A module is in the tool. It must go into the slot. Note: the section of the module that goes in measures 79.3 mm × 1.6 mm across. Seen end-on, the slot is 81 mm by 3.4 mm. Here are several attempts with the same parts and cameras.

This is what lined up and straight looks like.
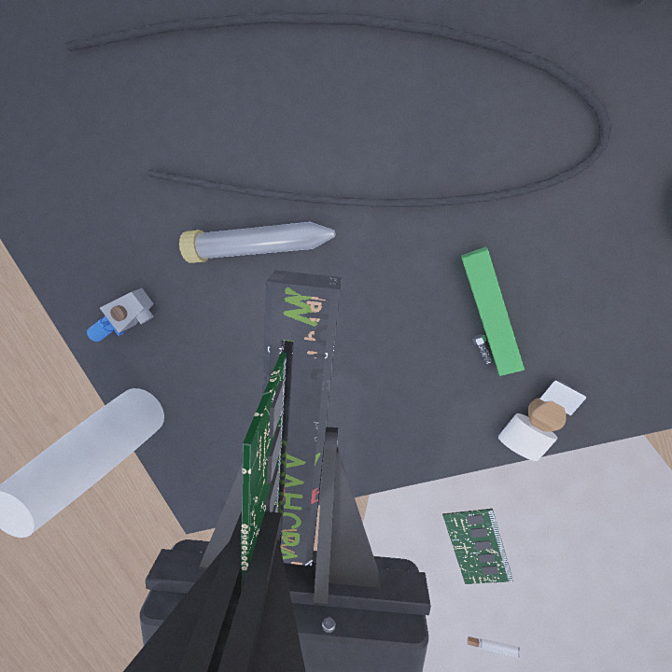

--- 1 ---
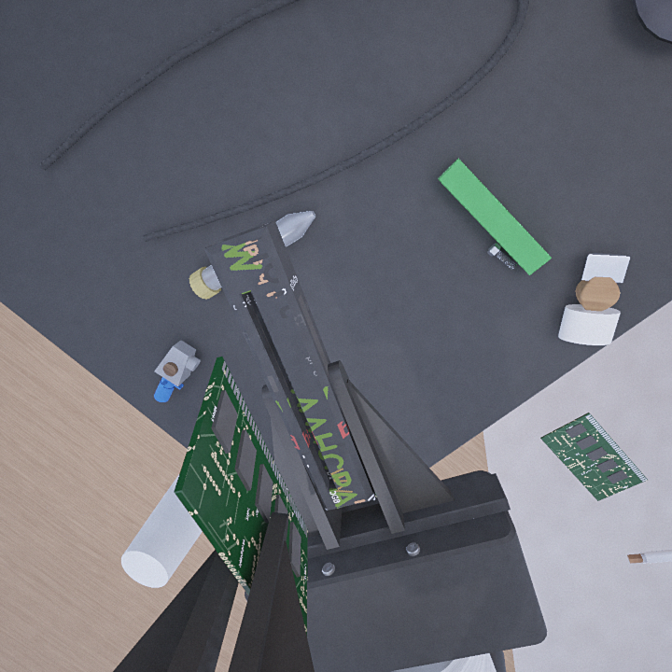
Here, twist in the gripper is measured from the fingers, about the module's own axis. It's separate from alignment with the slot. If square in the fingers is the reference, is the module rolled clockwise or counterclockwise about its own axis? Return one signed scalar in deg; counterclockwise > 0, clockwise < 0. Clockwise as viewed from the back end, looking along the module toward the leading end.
19.1
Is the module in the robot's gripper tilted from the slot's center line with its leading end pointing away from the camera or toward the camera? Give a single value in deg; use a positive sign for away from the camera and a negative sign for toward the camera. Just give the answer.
-8.2
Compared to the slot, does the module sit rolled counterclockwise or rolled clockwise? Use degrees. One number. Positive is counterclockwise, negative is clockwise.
-5.0
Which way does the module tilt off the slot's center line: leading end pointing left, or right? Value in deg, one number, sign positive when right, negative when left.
-8.5
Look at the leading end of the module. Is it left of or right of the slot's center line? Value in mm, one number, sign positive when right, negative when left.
-2.3
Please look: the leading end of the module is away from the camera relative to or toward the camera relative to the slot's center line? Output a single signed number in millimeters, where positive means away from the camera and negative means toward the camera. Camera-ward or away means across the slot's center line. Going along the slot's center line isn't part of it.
9.9
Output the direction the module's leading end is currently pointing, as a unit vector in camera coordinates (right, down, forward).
[-0.05, -0.54, 0.84]
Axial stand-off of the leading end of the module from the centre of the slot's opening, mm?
18.6 mm

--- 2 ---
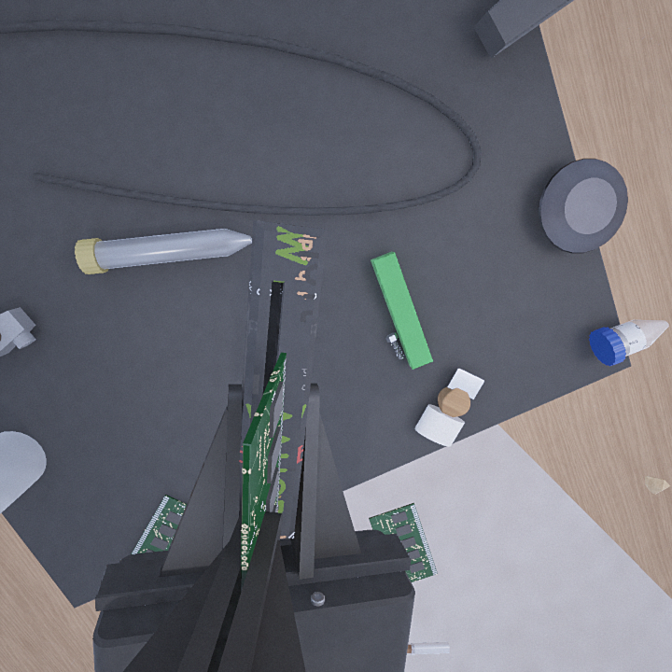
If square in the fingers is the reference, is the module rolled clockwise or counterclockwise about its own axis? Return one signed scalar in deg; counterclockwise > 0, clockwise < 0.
0.0
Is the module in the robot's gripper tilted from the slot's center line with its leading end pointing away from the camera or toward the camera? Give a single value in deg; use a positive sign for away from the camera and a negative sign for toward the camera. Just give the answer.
-4.0
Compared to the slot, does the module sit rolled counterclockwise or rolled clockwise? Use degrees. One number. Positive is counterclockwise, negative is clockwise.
2.1
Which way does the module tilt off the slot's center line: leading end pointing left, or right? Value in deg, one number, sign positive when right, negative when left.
17.7
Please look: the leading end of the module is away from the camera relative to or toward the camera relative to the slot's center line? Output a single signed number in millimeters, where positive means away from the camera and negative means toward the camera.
17.1
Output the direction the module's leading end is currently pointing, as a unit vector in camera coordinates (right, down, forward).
[0.05, -0.38, 0.92]
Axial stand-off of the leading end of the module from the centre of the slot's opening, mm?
5.8 mm

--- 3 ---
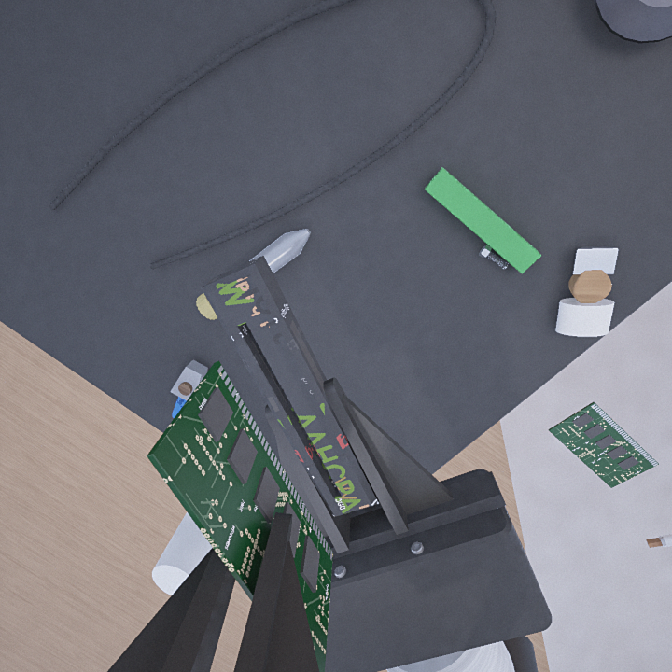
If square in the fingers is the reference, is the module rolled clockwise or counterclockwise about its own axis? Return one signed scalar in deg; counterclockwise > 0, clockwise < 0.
29.5
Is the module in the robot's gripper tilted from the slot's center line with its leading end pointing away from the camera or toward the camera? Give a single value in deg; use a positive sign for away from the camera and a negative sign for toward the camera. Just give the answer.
0.0
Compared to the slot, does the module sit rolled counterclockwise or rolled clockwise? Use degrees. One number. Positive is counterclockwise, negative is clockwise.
0.0
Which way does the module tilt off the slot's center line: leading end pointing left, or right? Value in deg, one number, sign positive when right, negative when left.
0.0
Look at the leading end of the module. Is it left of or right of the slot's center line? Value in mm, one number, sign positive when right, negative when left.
-0.5
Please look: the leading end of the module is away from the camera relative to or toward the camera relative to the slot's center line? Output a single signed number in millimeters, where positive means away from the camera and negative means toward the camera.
0.4
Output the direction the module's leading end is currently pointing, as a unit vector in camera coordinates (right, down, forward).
[0.05, -0.38, 0.92]
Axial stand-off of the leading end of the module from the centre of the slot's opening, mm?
26.6 mm

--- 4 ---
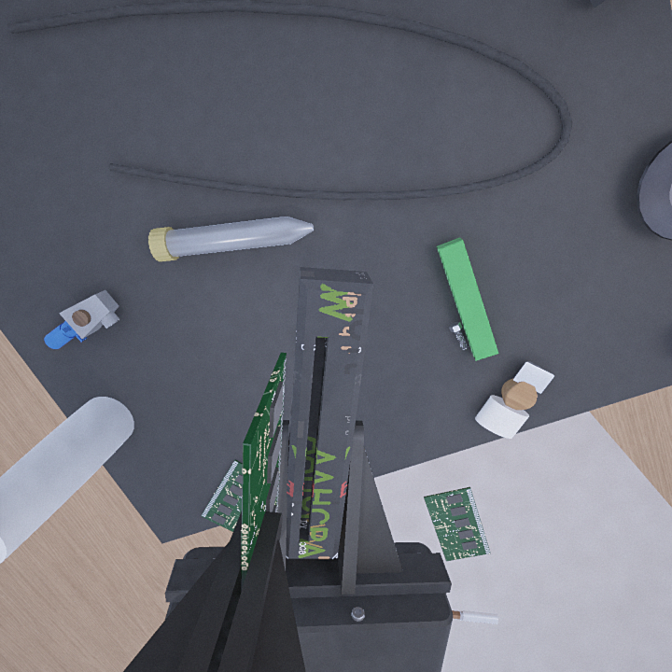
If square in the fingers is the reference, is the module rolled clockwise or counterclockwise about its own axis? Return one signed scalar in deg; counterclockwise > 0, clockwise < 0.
0.0
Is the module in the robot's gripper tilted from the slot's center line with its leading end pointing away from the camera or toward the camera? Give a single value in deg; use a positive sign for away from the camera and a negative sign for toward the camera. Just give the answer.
0.5
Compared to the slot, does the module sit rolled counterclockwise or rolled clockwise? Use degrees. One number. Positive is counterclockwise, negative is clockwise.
0.0
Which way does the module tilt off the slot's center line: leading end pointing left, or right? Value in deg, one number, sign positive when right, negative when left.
7.6
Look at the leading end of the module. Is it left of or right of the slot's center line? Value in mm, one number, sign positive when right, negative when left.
-10.8
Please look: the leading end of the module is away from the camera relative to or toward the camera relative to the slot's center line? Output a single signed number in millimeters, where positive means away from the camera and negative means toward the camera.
1.4
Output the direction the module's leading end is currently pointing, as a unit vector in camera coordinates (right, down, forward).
[0.05, -0.38, 0.92]
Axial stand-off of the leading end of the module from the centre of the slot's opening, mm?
5.2 mm

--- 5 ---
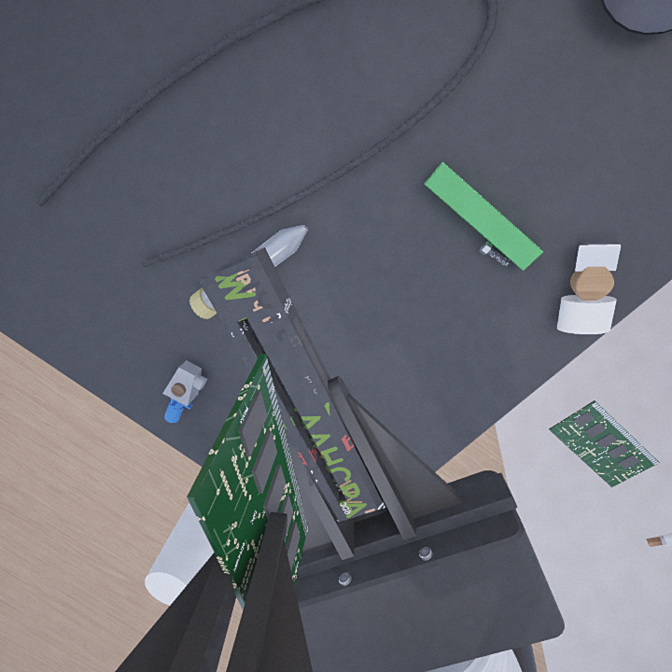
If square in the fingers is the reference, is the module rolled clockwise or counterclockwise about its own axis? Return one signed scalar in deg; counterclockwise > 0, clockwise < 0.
10.4
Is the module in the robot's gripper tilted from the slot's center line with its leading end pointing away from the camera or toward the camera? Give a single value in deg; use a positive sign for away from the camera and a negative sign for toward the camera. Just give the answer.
-15.3
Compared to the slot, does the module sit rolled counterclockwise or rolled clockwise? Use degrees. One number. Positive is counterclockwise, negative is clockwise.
-19.6
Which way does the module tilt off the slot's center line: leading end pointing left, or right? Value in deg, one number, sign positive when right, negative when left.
5.0
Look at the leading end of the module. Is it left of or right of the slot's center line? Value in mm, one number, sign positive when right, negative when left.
-0.2
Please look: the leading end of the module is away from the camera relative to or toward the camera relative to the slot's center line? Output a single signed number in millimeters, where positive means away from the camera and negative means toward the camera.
-0.6
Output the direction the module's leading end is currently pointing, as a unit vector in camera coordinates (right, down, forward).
[0.17, -0.58, 0.80]
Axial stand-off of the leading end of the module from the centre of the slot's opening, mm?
20.4 mm

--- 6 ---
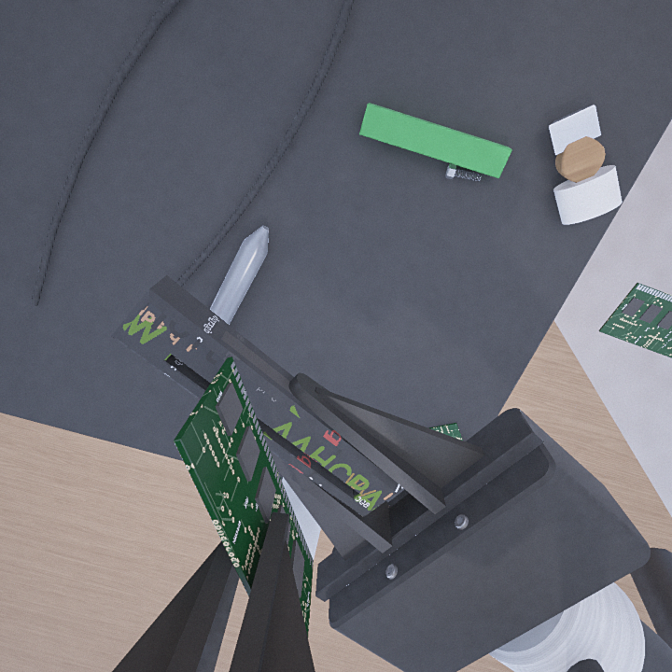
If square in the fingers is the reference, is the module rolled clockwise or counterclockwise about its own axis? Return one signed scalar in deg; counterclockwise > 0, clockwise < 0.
21.7
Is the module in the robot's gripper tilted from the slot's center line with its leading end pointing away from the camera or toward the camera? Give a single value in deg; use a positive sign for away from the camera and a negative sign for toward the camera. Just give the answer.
5.0
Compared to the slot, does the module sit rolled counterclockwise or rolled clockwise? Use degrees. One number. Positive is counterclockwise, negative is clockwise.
-30.1
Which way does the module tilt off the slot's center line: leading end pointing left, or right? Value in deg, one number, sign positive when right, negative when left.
1.4
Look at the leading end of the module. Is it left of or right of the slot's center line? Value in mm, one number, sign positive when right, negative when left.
3.8
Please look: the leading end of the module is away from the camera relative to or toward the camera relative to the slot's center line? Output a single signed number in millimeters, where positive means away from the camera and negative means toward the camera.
5.4
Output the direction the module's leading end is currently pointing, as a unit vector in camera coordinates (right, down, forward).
[0.01, -0.34, 0.94]
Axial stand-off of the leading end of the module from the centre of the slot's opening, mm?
9.8 mm

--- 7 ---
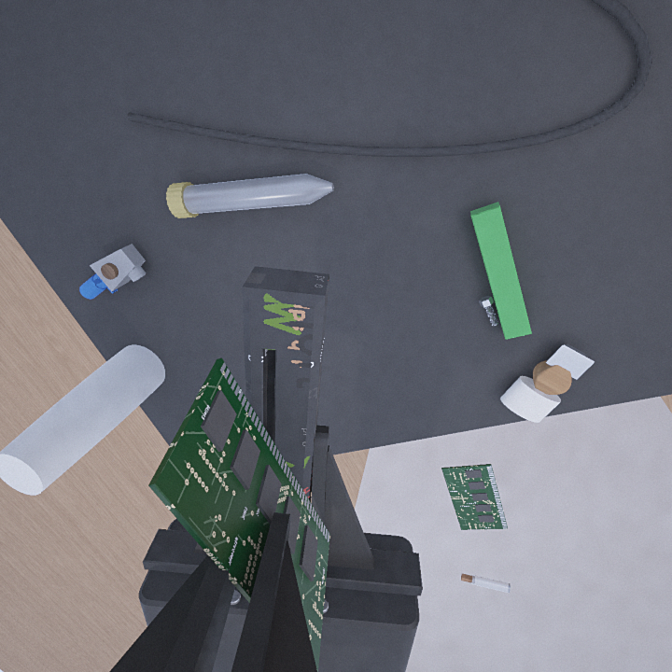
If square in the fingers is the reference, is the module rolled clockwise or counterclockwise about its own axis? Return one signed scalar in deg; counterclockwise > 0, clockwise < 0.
26.1
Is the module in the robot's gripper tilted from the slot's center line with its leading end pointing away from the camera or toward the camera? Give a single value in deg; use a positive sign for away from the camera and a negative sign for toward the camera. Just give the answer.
0.0
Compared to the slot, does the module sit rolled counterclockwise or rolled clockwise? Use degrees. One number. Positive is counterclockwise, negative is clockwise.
26.1
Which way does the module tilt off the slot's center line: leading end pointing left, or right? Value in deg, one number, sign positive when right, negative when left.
0.0
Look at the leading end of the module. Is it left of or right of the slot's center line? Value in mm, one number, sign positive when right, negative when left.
3.9
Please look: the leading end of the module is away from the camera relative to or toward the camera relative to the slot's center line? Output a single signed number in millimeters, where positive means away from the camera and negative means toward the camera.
-1.7
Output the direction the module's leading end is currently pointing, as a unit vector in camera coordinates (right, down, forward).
[0.07, -0.52, 0.85]
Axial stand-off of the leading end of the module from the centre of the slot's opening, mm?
0.5 mm
